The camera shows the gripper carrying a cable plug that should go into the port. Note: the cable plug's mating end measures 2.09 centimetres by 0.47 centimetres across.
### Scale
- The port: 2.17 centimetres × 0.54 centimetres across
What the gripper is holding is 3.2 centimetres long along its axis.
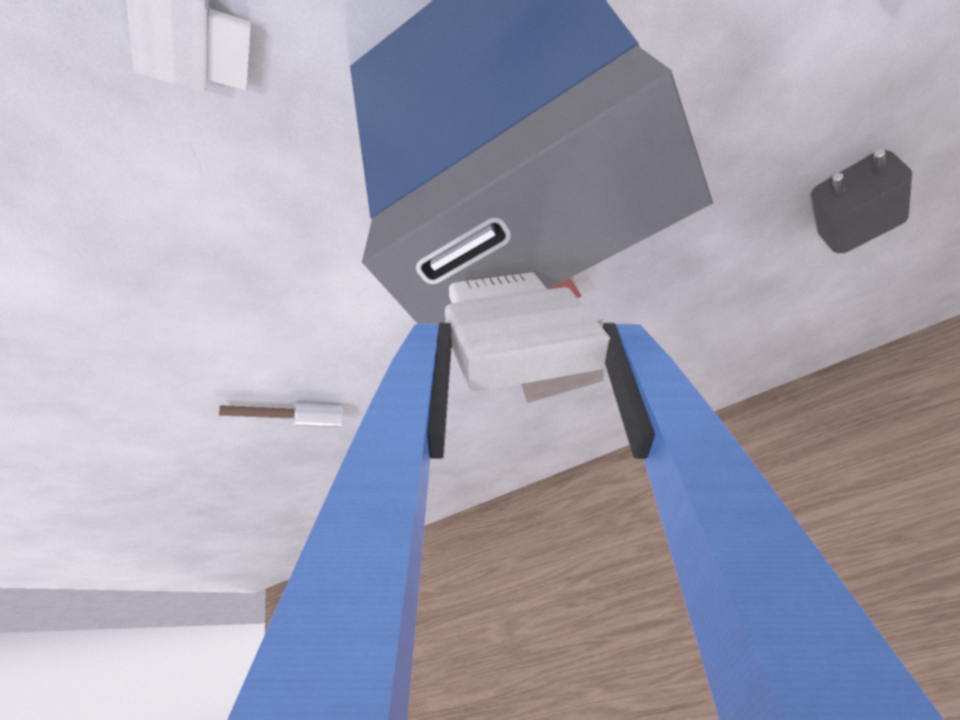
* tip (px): [493, 286]
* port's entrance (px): [462, 252]
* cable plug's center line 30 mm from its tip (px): [537, 358]
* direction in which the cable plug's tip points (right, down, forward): [-0.25, -0.56, 0.79]
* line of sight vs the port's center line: 30°
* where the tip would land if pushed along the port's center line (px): [491, 275]
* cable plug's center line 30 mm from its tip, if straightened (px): [504, 374]
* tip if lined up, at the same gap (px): [462, 262]

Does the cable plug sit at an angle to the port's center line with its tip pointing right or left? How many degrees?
left, 12°

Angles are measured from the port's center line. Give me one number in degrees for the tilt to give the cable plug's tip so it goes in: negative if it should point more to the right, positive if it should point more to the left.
-12°

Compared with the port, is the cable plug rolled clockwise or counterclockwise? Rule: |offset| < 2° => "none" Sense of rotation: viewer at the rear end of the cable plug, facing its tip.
clockwise

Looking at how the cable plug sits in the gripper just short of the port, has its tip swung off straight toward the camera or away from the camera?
Its tip has swung 5° away from the camera.

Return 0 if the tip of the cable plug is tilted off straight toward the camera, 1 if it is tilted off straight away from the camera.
1

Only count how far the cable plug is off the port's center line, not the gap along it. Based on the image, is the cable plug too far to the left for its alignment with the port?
No

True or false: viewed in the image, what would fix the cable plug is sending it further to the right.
False

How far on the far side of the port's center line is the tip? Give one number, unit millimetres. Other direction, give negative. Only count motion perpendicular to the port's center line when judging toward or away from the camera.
7.0

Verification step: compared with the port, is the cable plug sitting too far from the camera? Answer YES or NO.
YES
